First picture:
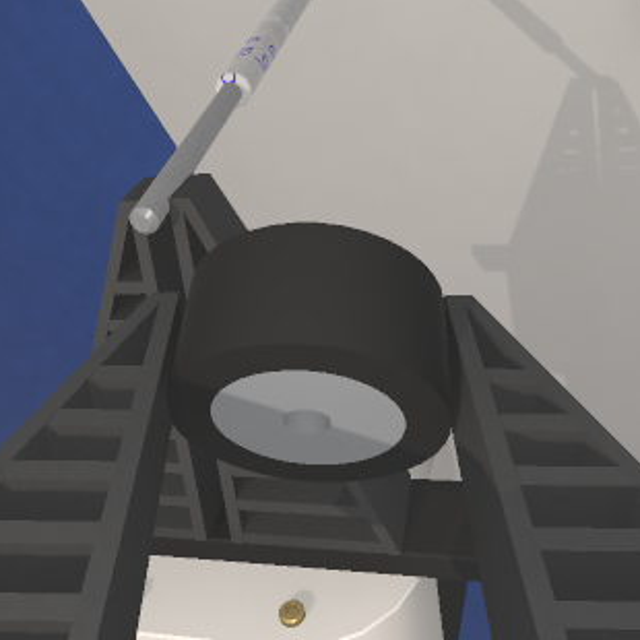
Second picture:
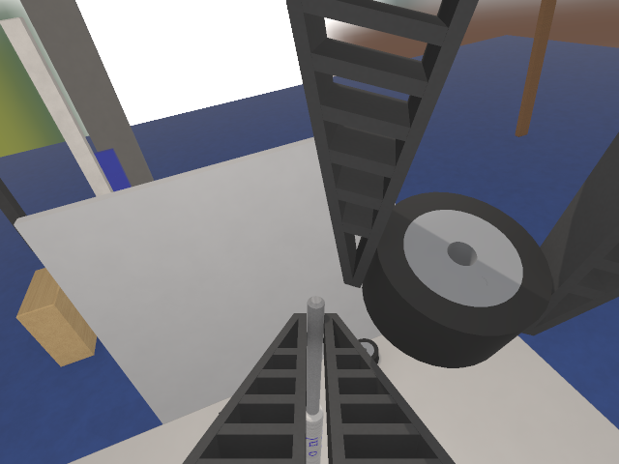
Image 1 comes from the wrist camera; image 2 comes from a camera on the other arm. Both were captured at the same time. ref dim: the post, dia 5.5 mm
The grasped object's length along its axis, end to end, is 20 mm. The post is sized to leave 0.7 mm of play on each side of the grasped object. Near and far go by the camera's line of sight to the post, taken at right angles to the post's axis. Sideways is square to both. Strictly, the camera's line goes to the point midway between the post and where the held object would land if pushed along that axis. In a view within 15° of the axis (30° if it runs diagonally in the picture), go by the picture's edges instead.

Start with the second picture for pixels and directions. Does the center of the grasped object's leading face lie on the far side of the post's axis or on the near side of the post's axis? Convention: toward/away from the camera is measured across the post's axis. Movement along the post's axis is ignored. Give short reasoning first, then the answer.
The second picture: leading end at (433, 295), post at (316, 299)
The first picture: leading end at (315, 300), post at (141, 224)
Let g be the gap along the axis, d the offset away from the second picture's camera, and s the offset to the right in the second picture
s ≈ 32.7 mm
In the second picture it looks 2.2 mm out along the axis: 0.72 g + 0.68 d - 0.14 s = 2.2
In the first picture it looks -4.8 mm out along the axis: 0.63 g - 0.67 d - 0.38 s = -4.8
Solving: g = 10.7 mm, d = -1.3 mm
Final answer: near side
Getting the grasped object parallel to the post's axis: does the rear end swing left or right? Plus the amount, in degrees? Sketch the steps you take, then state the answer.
Leading end at (433, 295)
10 mm back along its center line: (446, 276)
If it were straight, that would be at (441, 267)
The difference has a component of 5.1 px right
At about 4.16 px/mm, that's 5.1 / 4.16 = 1.2 mm
Its rear end leans asin(1.2 / 10) = 7° that way, so its leading end points left
Final answer: left, 7 degrees
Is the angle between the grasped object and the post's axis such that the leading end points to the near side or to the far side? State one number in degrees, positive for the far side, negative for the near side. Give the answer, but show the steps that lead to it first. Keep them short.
Leading end at (433, 295)
10 mm back along its center line: (446, 276)
If it were straight, that would be at (441, 267)
The difference has a component of 7.1 px to the near side
At about 2.47 px/mm, that's 7.1 / 2.47 = 2.9 mm
Its rear end leans asin(2.9 / 10) = 17° that way, so its leading end points to the far side
Final answer: +17
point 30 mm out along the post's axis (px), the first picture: (64, 337)
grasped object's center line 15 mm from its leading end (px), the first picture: (309, 388)
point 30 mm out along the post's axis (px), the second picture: (319, 216)
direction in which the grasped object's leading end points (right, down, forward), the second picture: [-0.06, 0.62, 0.78]
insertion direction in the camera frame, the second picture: [-0.01, 0.83, 0.55]
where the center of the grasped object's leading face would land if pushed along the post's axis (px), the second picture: (425, 323)
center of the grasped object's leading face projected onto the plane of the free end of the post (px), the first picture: (326, 261)
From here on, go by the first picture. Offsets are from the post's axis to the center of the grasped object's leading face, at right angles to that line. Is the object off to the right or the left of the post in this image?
The right
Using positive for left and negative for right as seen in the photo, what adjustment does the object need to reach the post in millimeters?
+31.4 mm
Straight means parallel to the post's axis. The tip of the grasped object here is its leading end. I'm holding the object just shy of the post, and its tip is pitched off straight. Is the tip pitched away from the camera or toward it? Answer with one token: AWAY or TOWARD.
TOWARD
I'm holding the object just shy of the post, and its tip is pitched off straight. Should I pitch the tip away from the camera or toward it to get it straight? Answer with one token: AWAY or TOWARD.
AWAY
